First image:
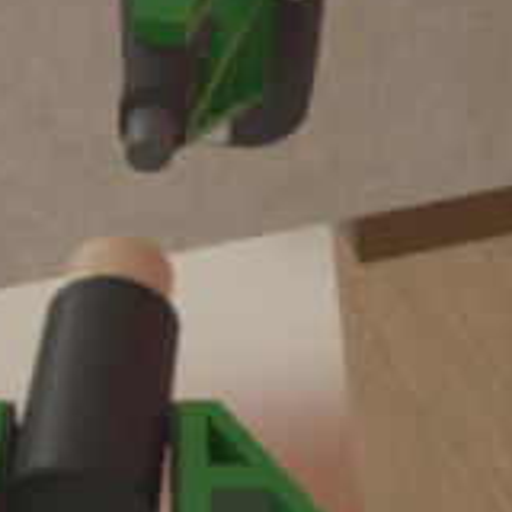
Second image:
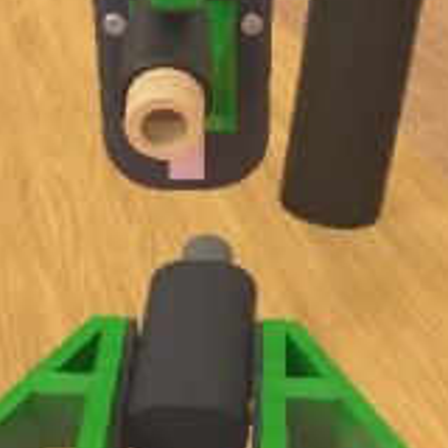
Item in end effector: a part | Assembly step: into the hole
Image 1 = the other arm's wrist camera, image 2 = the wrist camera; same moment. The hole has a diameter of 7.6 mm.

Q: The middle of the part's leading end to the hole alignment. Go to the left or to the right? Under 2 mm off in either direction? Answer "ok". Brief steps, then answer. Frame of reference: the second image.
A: Tip at (207, 252), hole at (164, 128)
Gap along the axis ≈ 29.9 mm
Pushed straight in, it lands at (205, 127)
Its miss has a component of 41.2 px to the right
Scale that way ≈ 6.31 px/mm
Offset = 41.2 / 6.31 = 6.5 mm
=> left

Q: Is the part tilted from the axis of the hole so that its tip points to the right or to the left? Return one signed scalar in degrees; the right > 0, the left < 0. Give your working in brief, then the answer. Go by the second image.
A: Tip at (207, 252)
30 mm back along its center line: (186, 432)
If it were straight, that would be at (210, 432)
The difference has a component of 24.3 px to the left
At about 9.01 px/mm, that's 24.3 / 9.01 = 2.7 mm
Its tail end leans asin(2.7 / 30) = 5° that way, so its tip points to the right
=> 5
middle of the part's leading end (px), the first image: (147, 156)
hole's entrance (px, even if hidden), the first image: (122, 271)
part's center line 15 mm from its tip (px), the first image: (158, 88)
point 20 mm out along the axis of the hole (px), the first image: (140, 165)
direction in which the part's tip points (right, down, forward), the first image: [-0.10, 0.74, -0.67]
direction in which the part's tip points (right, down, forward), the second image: [0.00, -0.60, 0.80]
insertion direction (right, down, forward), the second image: [-0.09, -0.60, 0.79]
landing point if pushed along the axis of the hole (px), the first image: (122, 307)
